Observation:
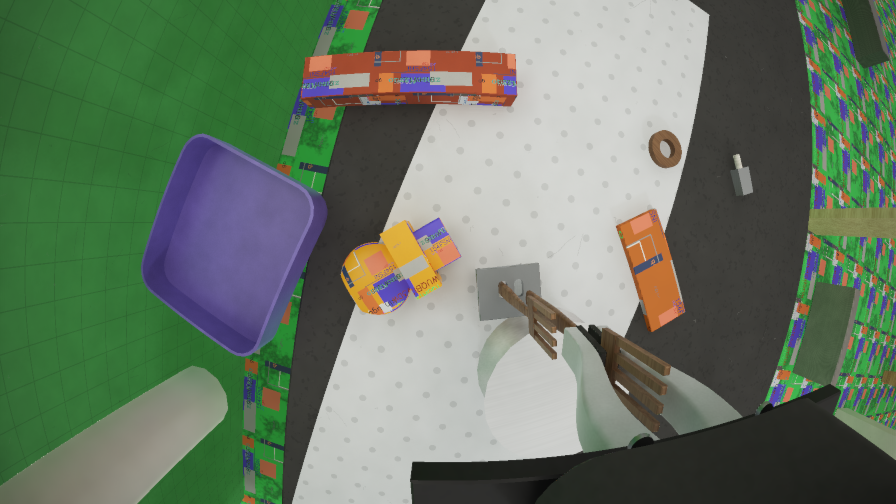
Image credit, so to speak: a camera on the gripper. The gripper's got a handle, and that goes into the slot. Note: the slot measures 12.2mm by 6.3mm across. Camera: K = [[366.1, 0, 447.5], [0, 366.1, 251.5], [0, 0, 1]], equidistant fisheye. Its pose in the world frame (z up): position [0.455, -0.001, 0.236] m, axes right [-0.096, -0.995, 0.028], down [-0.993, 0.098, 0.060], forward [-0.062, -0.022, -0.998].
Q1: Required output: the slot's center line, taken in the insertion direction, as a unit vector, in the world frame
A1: [0.00, 0.00, -1.00]

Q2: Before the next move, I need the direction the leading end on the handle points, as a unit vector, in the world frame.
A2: [0.00, 0.00, -1.00]

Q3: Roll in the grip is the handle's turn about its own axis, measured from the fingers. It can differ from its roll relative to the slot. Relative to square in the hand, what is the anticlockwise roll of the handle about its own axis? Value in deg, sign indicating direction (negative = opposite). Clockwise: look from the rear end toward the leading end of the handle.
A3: 0

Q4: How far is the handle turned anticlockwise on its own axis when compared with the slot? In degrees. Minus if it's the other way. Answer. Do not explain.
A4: -5

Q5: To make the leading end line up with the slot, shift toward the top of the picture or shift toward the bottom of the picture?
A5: Up

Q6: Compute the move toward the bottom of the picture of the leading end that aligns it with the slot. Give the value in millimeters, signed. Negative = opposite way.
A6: -1.8

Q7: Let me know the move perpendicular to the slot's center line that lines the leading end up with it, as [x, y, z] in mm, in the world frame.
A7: [1.9, 0.2, 0.0]

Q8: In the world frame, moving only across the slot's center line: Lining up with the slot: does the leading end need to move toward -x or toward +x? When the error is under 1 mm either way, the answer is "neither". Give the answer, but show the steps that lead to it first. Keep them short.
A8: Move to the right ≈ -0.4 mm, along [-0.10, -1.00, 0.00]
Move toward the bottom of the picture ≈ -1.8 mm, along [-1.00, 0.10, 0.00]
x: -0.4 × -0.1 + -1.8 × -1.0 = 1.8 mm
So: +x

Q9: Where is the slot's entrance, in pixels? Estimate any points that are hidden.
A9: (519, 288)

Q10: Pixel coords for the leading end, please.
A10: (527, 296)

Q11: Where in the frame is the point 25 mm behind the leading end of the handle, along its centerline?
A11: (538, 305)

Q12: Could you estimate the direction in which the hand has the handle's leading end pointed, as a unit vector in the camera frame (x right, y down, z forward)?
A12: [-0.03, -0.06, 1.00]

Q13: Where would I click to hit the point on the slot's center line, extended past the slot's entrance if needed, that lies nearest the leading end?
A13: (526, 293)

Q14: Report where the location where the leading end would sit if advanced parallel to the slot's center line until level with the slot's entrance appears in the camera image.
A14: (519, 290)

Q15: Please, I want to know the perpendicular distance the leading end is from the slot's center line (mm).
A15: 1.9
